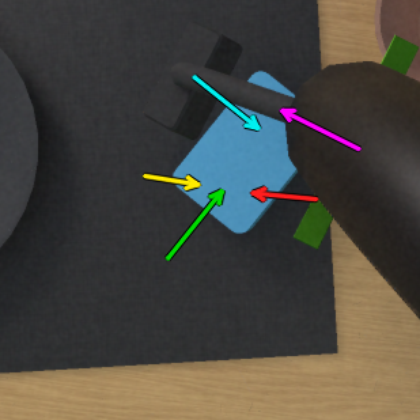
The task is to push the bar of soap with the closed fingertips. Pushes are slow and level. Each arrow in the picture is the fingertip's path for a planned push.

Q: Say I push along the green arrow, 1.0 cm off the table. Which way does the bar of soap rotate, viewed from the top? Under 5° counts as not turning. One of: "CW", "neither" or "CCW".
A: neither
